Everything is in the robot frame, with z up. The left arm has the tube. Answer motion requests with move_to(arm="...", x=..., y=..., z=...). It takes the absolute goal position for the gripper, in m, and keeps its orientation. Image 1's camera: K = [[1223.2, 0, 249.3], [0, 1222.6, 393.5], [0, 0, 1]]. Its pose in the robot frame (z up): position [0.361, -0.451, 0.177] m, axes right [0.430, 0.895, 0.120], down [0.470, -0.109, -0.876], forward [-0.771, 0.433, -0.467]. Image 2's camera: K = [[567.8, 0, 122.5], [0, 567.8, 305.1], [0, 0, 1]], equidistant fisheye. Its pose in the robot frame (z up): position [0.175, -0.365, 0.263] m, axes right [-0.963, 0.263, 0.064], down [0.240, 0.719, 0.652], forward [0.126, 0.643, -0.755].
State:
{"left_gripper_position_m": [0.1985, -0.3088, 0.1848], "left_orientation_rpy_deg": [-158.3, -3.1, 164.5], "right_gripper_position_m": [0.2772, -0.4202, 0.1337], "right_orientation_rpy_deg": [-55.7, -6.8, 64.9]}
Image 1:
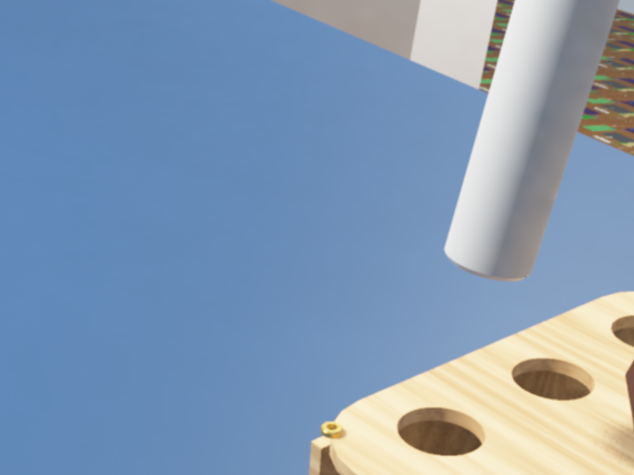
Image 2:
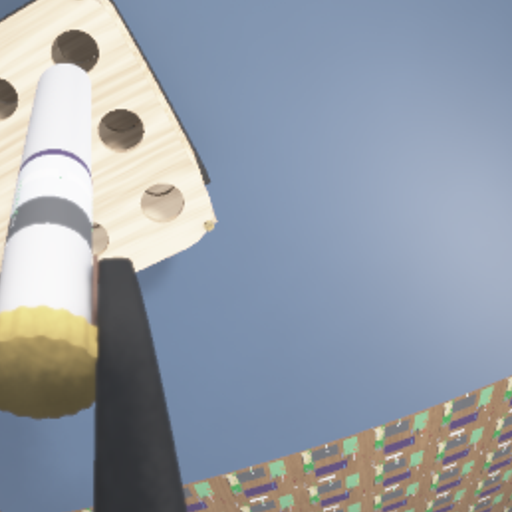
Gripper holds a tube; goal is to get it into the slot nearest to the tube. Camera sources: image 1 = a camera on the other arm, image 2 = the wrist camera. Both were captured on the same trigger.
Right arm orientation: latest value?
[-55.7, -6.8, 64.9]
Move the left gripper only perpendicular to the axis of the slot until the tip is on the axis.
move_to(arm="left", x=0.1968, y=-0.3126, z=0.1844)
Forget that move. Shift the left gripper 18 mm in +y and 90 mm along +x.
move_to(arm="left", x=0.2885, y=-0.2908, z=0.1848)
